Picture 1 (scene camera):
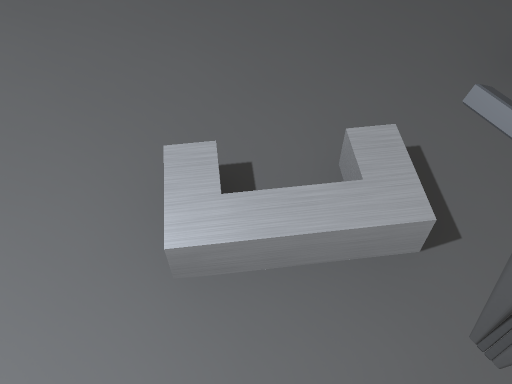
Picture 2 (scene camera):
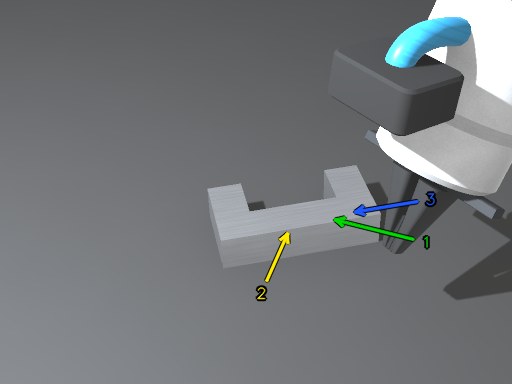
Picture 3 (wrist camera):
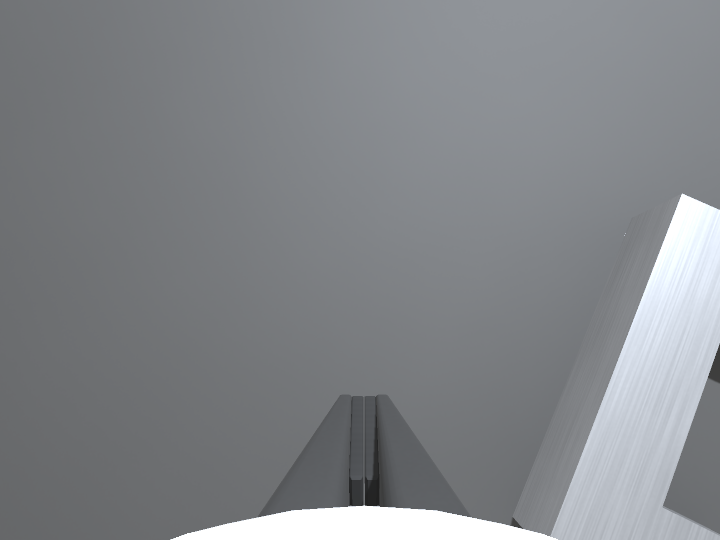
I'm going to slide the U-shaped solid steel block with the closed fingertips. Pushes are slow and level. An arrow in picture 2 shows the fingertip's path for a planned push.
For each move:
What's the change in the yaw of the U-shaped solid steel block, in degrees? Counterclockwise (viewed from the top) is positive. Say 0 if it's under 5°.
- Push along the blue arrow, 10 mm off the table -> 0
